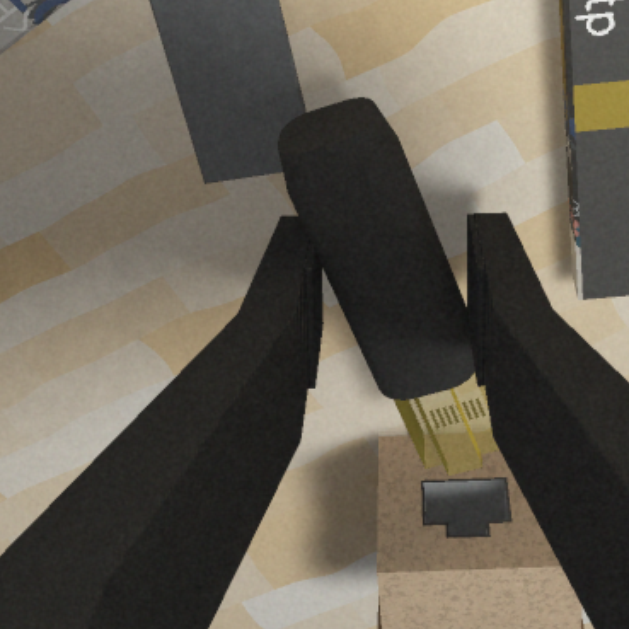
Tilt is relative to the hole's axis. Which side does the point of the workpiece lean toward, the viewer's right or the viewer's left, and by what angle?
The viewer's right, 16.4°
